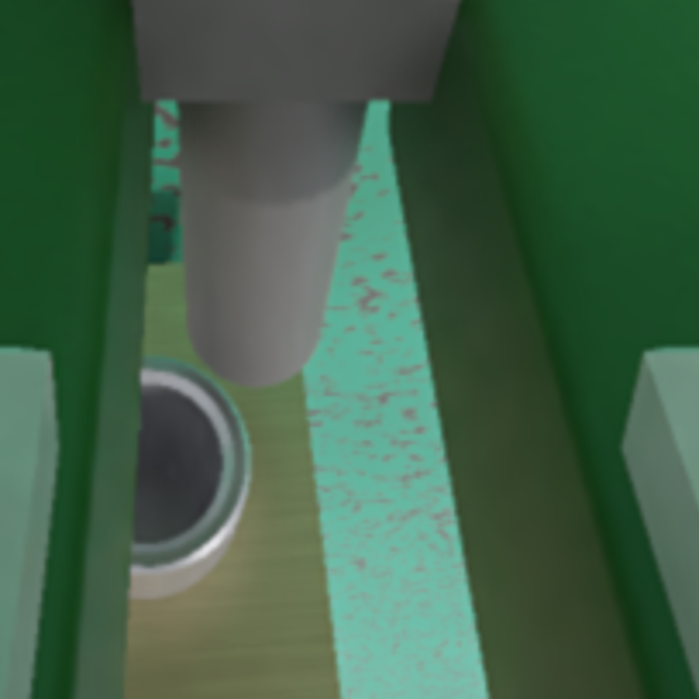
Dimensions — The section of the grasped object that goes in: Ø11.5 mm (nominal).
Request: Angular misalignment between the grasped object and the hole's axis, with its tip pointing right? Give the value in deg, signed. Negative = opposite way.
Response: 3
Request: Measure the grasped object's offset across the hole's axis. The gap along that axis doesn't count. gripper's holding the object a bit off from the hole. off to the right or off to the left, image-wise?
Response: to the right
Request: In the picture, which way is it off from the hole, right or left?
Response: right
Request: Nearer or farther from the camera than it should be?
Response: farther
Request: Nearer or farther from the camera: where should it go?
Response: nearer
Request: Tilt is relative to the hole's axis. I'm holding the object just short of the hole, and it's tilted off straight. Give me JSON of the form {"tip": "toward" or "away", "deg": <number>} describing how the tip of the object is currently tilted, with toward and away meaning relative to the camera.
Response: {"tip": "away", "deg": 2}
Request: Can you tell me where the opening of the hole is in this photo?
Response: (147, 458)
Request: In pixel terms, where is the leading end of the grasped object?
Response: (254, 316)
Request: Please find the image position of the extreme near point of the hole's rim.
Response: (131, 540)
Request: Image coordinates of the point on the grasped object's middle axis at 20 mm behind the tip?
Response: (261, 224)
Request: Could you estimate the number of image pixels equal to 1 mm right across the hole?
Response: 12.1
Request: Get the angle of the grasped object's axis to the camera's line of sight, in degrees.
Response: 18
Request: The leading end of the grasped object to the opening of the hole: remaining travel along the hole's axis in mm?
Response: Unclear from nearly end-on: roughly 4 to 17 mm. A look from the side would settle it.
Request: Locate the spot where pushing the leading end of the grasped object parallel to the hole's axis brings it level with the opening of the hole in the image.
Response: (247, 342)
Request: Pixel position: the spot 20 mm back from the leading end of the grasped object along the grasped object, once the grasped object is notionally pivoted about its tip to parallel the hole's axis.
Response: (278, 218)
